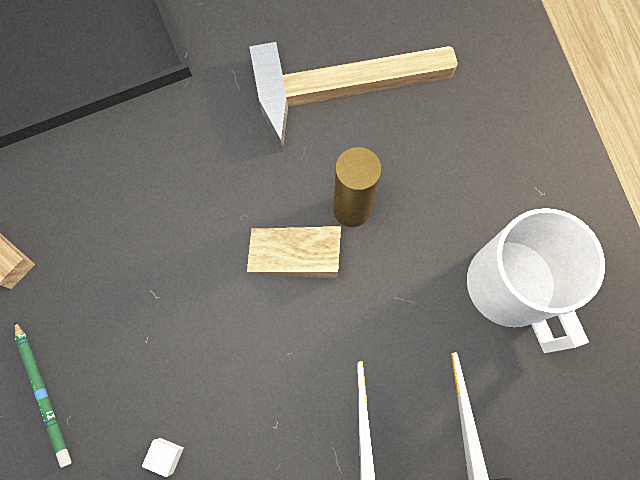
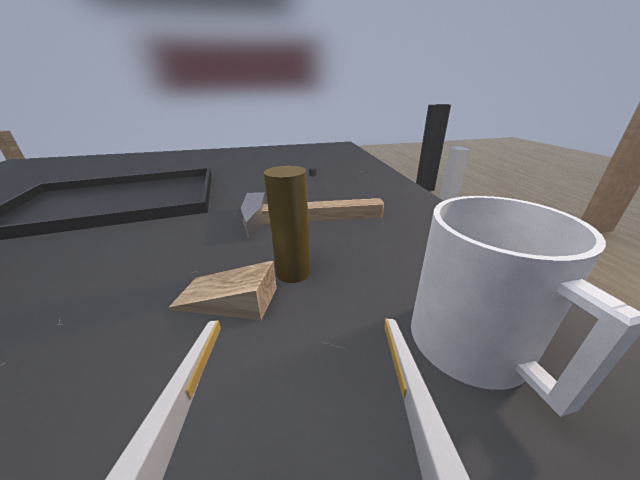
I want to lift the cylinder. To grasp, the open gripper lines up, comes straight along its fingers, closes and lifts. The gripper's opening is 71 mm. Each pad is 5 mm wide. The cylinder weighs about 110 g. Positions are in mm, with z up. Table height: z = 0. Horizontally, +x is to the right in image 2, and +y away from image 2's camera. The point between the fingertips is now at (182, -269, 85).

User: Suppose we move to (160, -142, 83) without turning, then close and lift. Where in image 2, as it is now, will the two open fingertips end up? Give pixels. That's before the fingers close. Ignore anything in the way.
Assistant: (243, 210) and (327, 209)

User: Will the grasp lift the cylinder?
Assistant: No

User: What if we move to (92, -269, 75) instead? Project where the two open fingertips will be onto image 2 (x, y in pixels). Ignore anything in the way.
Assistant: (26, 343) and (181, 342)

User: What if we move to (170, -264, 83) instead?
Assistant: (198, 319) and (354, 318)
